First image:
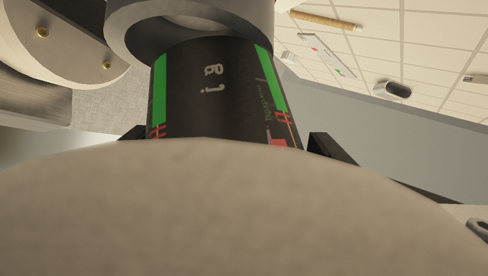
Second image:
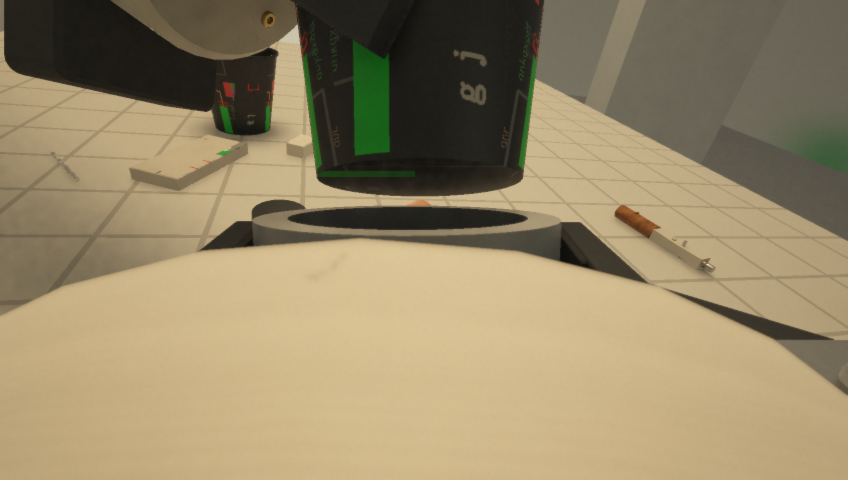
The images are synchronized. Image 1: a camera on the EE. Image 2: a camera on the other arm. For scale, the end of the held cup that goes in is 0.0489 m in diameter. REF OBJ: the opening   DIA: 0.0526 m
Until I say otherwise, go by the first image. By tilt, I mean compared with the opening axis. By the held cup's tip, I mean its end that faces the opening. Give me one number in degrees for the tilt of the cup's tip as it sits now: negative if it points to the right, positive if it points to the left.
+10°
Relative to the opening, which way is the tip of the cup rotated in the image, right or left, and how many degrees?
Left, 10 degrees
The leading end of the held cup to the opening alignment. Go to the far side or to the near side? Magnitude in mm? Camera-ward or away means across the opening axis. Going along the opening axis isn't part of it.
1.9 mm to the far side
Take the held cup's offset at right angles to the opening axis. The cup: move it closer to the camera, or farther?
Farther
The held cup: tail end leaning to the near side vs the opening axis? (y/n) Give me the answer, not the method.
Yes
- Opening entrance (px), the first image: (194, 56)
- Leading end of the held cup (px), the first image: (214, 73)
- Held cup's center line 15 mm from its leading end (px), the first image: (218, 107)
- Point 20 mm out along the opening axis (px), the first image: (190, 102)
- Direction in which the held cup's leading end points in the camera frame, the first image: [-0.15, -0.97, 0.21]
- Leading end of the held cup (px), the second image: (420, 181)
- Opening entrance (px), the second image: (408, 215)
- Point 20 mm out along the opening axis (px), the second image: (408, 124)
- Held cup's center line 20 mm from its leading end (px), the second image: (420, 101)
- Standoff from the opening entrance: 7.4 mm
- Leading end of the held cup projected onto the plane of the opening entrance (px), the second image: (420, 212)
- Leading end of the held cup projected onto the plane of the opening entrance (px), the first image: (215, 56)
